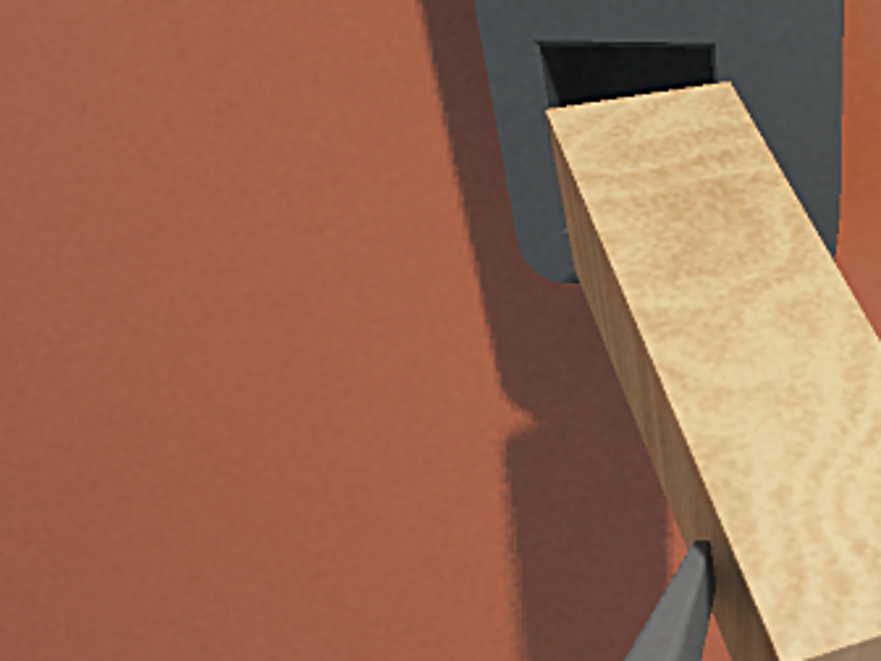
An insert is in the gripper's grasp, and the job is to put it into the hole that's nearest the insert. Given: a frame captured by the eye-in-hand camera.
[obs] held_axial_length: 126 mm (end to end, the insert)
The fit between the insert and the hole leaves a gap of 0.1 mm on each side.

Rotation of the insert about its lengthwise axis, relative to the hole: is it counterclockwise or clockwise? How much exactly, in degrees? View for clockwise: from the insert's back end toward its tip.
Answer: 0°
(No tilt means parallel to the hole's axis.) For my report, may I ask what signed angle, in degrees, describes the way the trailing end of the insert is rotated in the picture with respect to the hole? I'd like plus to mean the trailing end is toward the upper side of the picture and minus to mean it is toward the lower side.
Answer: -23°
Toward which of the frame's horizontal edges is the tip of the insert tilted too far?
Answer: Toward the top edge
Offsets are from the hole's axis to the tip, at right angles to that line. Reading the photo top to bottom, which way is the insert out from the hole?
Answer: Toward the bottom
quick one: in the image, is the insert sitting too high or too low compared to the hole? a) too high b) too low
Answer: b
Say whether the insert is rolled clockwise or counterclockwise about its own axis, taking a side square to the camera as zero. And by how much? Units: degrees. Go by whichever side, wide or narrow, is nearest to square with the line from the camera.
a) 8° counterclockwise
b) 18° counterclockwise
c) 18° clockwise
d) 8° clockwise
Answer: c
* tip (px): (647, 180)
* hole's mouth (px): (634, 143)
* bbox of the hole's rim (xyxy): [538, 45, 721, 231]
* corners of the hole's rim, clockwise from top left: (538, 45), (710, 48), (721, 231), (565, 228)
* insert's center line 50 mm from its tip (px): (726, 344)
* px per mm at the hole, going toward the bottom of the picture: 4.9
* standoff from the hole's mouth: 19.0 mm
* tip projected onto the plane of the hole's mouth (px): (663, 161)
